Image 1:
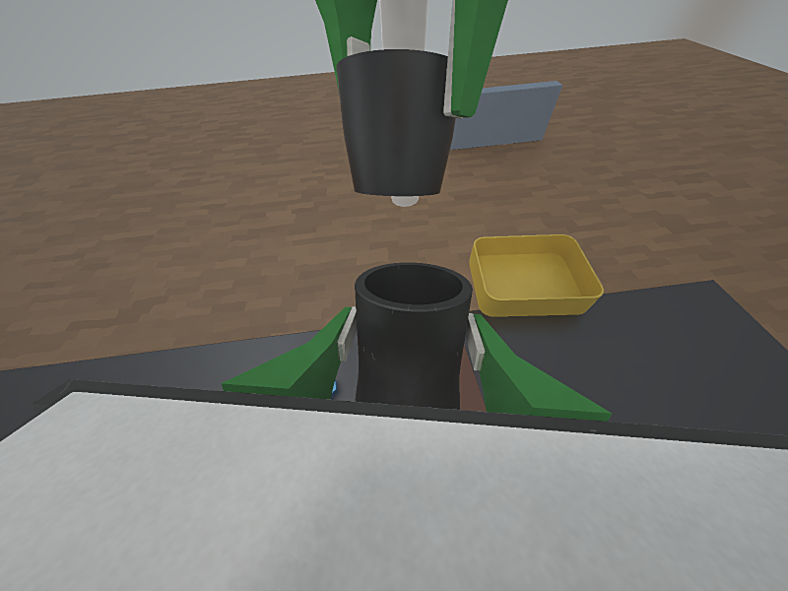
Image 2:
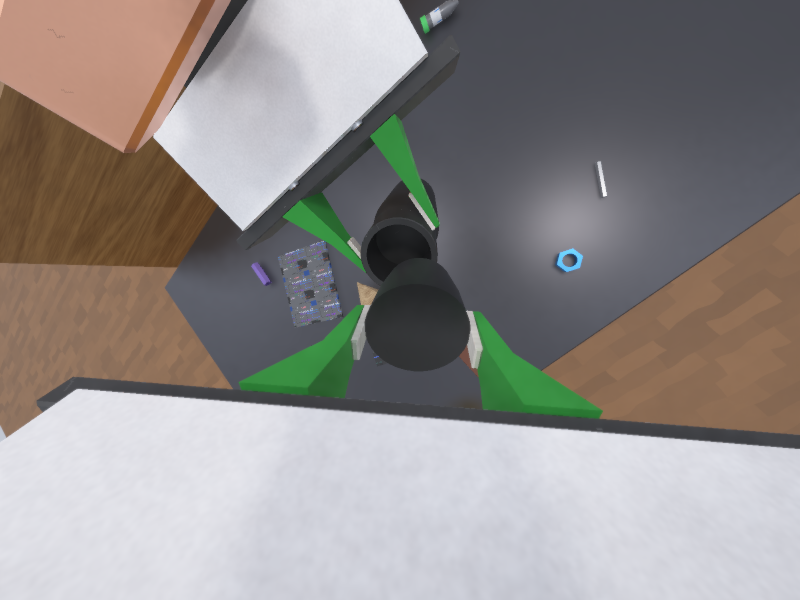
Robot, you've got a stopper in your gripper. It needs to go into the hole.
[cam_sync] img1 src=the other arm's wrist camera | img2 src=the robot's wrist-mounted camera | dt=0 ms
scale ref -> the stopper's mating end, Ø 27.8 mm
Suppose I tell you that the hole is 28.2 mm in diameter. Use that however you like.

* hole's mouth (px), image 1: (413, 281)
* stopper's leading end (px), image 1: (397, 191)
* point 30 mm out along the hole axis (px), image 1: (418, 167)
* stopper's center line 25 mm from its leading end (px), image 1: (399, 79)
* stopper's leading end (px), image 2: (419, 288)
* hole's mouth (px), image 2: (398, 257)
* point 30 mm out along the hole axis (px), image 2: (390, 287)
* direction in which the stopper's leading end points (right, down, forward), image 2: [0.08, -0.48, 0.87]
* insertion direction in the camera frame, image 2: [0.08, -0.48, 0.87]
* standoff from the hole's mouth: 24 mm
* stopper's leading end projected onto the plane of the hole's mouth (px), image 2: (420, 264)
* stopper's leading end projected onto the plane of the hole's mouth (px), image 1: (395, 270)
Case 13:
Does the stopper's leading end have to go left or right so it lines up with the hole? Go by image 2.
left
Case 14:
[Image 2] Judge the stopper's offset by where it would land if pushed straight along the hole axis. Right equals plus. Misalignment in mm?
10 mm
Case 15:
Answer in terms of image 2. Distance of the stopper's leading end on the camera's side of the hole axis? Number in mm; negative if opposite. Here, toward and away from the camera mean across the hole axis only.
-2
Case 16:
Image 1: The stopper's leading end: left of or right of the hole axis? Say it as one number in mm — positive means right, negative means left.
-5
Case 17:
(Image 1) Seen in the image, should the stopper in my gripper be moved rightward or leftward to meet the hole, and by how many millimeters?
Rightward, 5 mm
